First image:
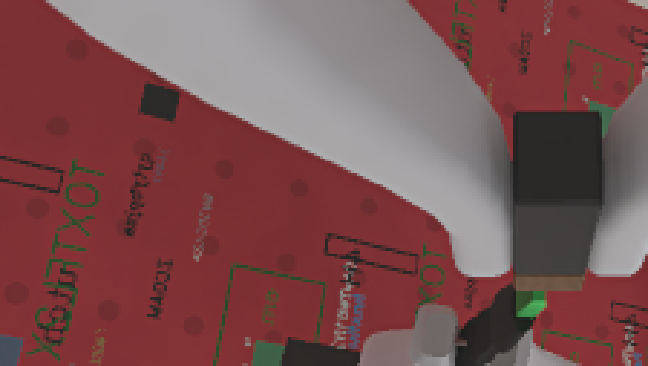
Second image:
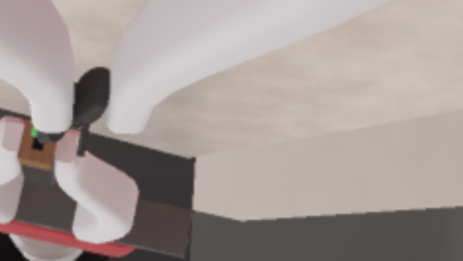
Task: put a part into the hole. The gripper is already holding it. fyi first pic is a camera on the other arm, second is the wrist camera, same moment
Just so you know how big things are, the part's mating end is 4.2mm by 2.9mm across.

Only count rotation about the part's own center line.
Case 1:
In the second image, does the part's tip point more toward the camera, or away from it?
away
